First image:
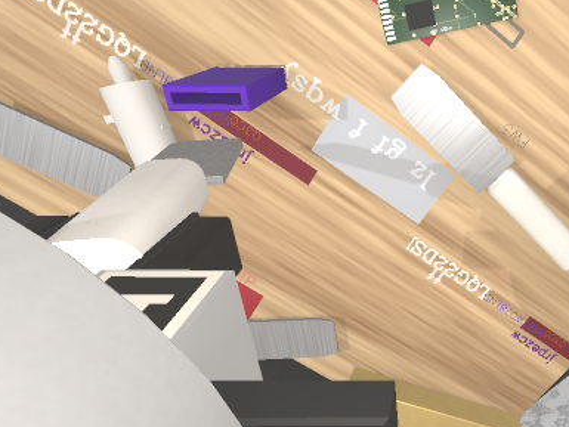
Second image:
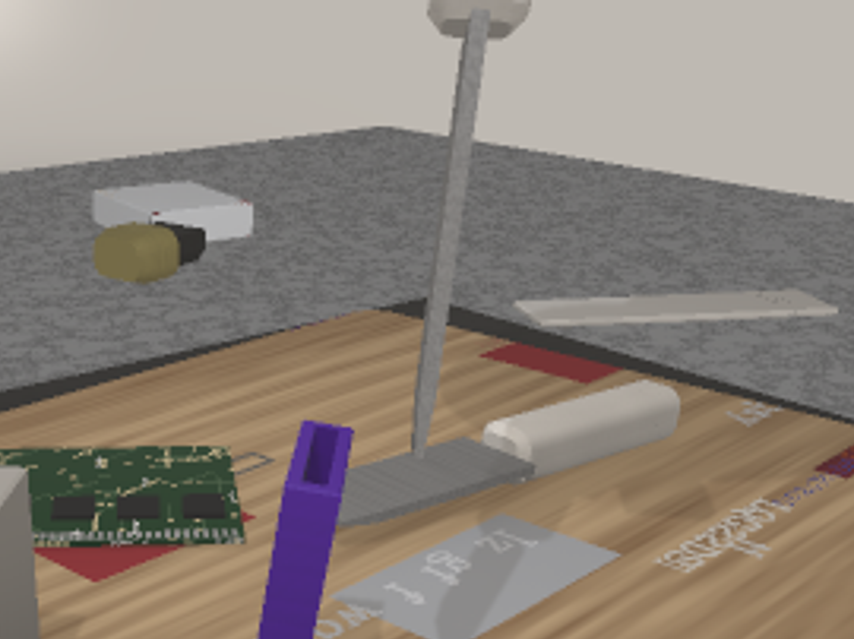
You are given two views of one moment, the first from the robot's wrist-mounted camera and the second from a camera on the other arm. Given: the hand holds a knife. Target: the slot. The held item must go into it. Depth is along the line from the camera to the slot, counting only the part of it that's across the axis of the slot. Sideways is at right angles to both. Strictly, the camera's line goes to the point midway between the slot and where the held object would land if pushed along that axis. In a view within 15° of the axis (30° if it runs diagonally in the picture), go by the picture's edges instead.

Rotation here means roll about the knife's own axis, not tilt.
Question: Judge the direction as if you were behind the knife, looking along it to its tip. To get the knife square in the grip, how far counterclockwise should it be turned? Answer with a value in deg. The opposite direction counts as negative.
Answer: -1
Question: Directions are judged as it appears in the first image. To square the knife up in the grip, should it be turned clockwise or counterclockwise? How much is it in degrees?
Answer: 1° clockwise
